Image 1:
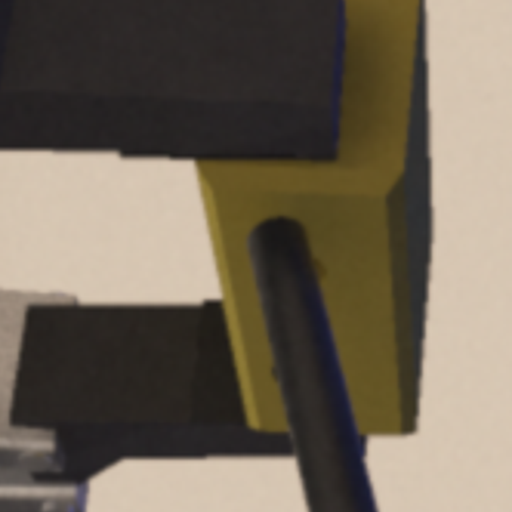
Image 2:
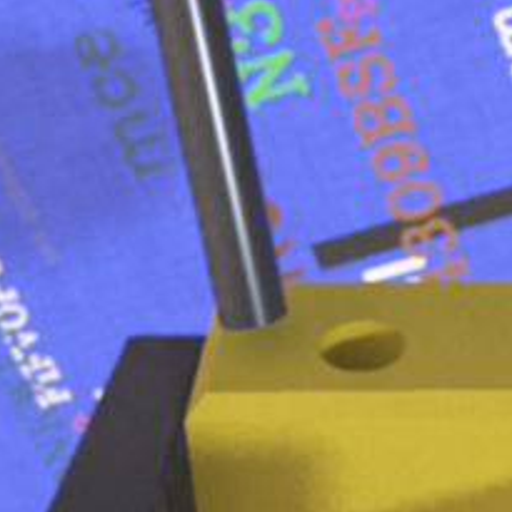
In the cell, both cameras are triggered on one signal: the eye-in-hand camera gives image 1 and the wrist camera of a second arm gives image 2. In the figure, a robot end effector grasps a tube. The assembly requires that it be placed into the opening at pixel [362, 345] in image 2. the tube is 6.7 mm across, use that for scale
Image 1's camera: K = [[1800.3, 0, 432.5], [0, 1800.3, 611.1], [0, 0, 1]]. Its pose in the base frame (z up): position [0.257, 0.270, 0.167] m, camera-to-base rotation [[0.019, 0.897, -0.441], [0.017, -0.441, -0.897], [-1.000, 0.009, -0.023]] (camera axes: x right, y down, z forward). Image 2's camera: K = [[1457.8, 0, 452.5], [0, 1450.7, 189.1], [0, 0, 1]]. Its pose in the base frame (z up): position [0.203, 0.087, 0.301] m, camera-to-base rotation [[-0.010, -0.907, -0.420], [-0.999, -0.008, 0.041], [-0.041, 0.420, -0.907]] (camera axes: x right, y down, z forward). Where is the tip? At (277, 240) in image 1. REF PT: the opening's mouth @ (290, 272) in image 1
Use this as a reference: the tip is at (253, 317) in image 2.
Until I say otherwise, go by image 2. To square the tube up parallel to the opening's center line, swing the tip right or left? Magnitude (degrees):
7° left
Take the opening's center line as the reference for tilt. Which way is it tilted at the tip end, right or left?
right
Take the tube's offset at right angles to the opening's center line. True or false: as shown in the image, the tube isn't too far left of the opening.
False
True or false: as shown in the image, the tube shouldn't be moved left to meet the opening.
True
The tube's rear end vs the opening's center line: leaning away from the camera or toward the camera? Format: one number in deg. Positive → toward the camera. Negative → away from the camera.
-17
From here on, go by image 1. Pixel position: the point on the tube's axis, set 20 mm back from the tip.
(309, 371)
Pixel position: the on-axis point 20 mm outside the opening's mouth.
(272, 419)
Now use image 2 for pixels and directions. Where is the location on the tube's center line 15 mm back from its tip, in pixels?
(222, 168)
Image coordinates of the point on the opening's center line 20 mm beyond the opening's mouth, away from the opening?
(352, 166)
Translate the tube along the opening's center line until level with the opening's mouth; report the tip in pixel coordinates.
(256, 347)
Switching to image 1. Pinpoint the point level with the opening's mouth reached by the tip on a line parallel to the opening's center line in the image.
(280, 214)
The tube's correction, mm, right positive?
2 mm
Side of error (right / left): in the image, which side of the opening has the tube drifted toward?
Left
